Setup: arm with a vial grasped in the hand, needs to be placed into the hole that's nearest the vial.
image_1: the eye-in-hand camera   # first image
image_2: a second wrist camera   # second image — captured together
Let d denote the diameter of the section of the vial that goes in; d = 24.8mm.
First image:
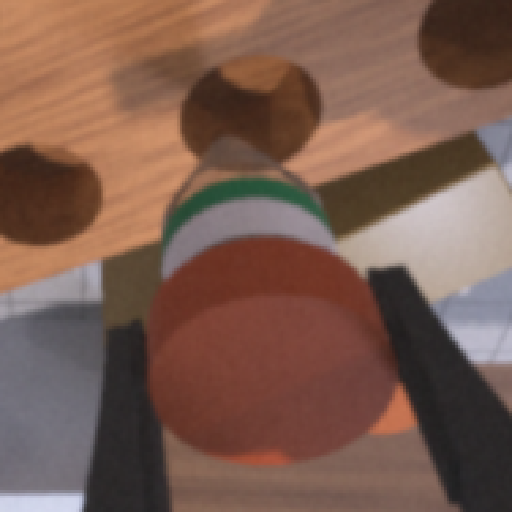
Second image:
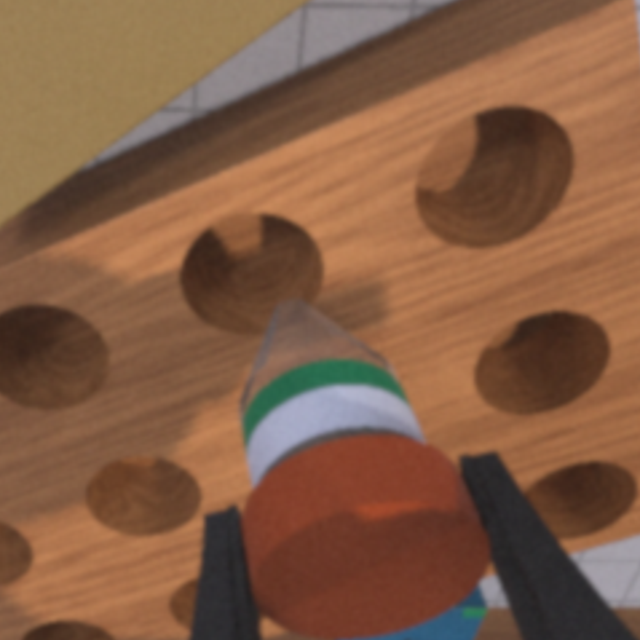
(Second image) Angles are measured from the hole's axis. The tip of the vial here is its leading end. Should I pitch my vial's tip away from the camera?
Yes.
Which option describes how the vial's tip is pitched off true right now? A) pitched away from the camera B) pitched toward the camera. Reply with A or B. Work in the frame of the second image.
B
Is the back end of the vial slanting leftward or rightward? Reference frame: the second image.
It slants rightward.
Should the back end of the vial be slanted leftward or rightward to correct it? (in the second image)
It should be slanted leftward.
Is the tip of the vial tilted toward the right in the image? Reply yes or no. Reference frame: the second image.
no
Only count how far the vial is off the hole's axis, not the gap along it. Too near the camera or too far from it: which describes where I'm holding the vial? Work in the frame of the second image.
Too far from it.
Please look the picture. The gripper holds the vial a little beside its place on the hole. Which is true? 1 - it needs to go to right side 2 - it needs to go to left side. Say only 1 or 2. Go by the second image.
2
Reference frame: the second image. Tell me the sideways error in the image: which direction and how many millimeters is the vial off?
Right, 5.8 mm
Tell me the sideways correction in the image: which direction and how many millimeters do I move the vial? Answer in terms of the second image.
Left, 5.8 mm
